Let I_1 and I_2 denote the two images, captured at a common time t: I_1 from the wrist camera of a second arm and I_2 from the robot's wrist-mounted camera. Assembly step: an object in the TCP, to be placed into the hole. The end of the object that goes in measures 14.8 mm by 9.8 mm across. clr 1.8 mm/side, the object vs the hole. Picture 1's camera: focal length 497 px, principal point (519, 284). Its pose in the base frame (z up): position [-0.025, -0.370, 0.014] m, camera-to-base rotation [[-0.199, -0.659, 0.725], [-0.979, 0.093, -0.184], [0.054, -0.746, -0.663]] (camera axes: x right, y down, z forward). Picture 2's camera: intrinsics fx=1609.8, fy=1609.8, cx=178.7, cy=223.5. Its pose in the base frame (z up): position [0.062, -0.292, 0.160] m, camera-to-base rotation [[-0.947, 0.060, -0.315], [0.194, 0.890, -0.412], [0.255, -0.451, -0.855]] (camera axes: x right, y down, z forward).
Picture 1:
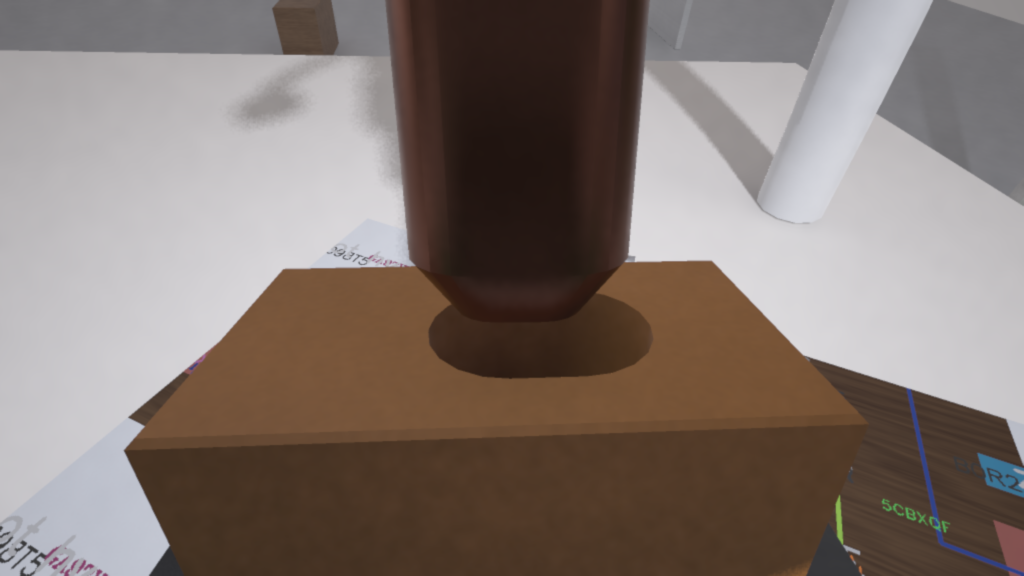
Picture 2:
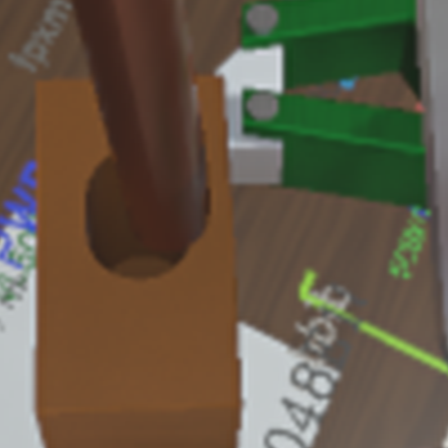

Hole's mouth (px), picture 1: (540, 327)
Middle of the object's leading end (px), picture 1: (518, 303)
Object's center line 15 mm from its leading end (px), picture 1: (517, 76)
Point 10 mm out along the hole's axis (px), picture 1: (542, 212)
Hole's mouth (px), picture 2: (138, 212)
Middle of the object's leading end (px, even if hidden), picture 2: (171, 210)
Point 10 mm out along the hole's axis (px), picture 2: (137, 177)
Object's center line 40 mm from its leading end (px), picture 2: (138, 43)
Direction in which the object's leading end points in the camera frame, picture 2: [0.08, 0.42, 0.91]
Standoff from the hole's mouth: 4.6 mm
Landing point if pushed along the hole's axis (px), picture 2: (172, 225)
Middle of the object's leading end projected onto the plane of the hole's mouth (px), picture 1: (518, 357)

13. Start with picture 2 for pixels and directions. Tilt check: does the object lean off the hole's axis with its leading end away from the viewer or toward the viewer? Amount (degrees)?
0°

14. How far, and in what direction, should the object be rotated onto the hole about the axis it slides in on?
2 degrees counterclockwise

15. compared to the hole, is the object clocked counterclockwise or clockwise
clockwise

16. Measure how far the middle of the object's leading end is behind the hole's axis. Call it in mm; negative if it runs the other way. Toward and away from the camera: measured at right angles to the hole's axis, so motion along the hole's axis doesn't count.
-2.0

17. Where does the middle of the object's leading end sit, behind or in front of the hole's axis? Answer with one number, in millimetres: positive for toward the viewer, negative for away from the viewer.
2.0

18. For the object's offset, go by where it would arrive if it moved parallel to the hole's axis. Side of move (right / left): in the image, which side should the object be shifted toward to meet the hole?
Left

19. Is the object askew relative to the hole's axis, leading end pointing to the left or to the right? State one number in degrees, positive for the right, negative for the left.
5

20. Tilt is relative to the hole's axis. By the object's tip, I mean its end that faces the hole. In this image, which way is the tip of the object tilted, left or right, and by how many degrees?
Right, 5 degrees

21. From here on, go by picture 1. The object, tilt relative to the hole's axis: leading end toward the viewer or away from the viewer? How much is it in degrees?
Toward, 5°

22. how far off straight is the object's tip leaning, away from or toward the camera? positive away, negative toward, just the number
-5°
